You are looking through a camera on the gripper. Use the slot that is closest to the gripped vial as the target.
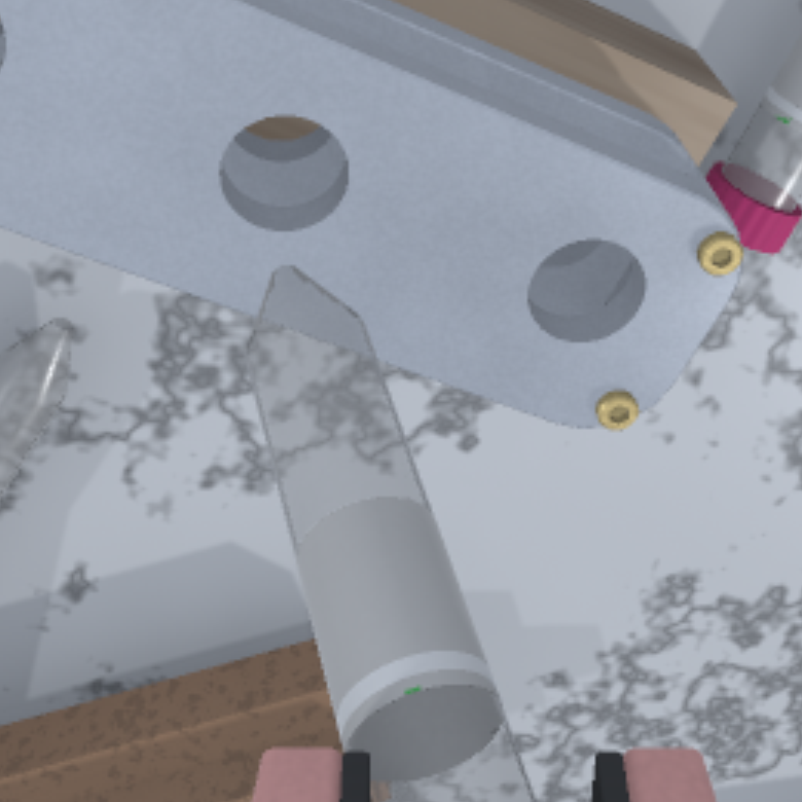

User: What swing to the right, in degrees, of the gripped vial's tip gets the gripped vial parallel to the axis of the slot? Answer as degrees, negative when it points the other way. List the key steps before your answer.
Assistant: Tip at [285, 276]
50 mm back along its center line: [403, 661]
If it were straight, that would be at [298, 600]
The difference has a component of 103.9 px to the right
At about 12.44 px/mm, that's 103.9 / 12.44 = 8.4 mm
Its tail end leans asin(8.4 / 50) = 10° that way, so its tip points to the left
So: +10
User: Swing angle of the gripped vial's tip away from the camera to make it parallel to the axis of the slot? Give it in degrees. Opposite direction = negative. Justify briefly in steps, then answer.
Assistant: Tip at [285, 276]
50 mm back along its center line: [403, 661]
If it were straight, that would be at [298, 600]
The difference has a component of 82.7 px further from the camera
At about 9.21 px/mm, that's 82.7 / 9.21 = 9.0 mm
Its tail end leans asin(9.0 / 50) = 10° that way, so its tip points nearer to the camera
So: +10
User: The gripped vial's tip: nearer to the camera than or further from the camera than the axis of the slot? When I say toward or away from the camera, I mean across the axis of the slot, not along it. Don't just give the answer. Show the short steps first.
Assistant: Tip at [285, 276], slot at [284, 174]
Gap along the axis ≈ 10.6 mm
Pushed straight in, it lands at [283, 230]
Its miss has a component of 55.2 px further from the camera
Scale that way ≈ 7.66 px/mm
Offset = 55.2 / 7.66 = 7.2 mm
So: Further
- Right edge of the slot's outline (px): [349, 172]
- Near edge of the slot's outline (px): [282, 115]
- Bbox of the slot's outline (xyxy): [219, 115, 349, 231]
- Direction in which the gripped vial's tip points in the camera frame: [-0.27, -0.60, 0.75]
